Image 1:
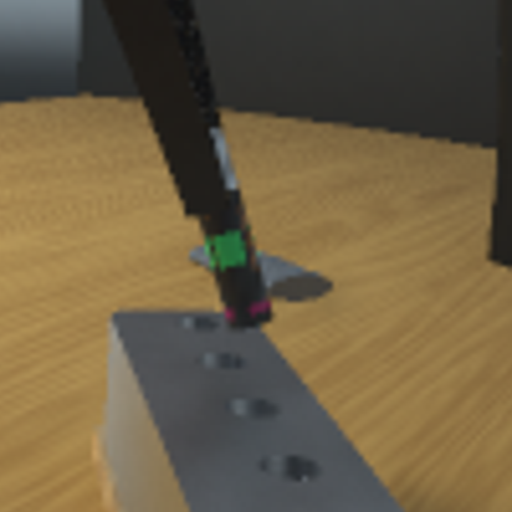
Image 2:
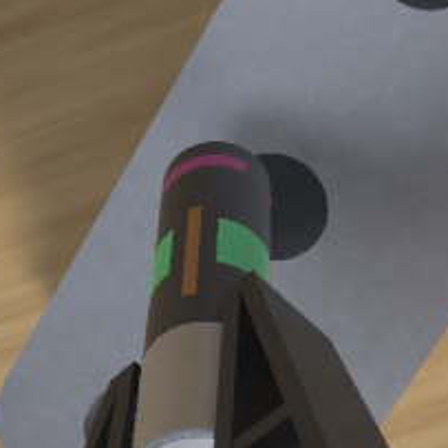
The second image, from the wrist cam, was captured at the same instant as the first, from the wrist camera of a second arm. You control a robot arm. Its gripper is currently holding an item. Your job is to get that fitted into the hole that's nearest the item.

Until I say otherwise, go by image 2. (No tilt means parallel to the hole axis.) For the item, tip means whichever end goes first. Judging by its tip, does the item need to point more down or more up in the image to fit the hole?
down

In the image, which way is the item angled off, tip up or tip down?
Tip up

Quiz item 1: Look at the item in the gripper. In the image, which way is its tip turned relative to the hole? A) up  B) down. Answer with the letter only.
A

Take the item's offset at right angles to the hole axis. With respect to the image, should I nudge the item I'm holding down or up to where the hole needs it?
down

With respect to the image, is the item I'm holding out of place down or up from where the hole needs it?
up

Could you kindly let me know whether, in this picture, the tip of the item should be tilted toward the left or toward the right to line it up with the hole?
The tip should be tilted toward the right.

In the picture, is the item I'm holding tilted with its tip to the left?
Yes

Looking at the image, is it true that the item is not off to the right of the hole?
Yes

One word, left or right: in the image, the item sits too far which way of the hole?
left

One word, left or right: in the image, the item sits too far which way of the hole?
left
